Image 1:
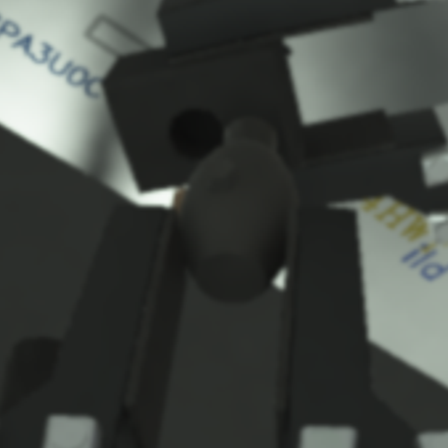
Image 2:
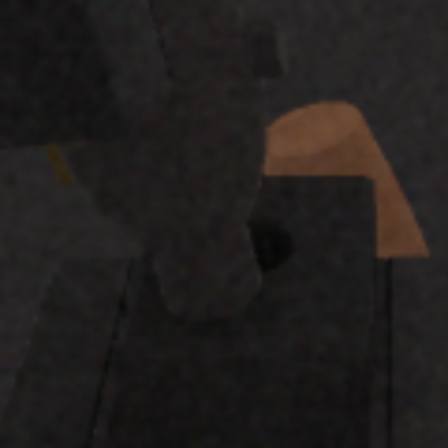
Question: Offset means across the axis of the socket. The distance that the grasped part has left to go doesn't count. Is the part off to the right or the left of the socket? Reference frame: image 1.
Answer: It's off to the right.
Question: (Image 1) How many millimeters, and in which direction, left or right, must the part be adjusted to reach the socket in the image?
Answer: 9.9 mm, left
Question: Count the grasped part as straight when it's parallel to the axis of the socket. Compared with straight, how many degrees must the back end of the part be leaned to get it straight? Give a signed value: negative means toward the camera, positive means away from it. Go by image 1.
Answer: -8°
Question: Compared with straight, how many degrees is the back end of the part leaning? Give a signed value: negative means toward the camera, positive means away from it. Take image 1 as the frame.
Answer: +8°
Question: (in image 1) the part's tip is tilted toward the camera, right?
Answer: yes
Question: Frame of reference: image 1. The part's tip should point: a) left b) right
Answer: b
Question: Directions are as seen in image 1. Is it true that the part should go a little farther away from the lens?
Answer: Yes
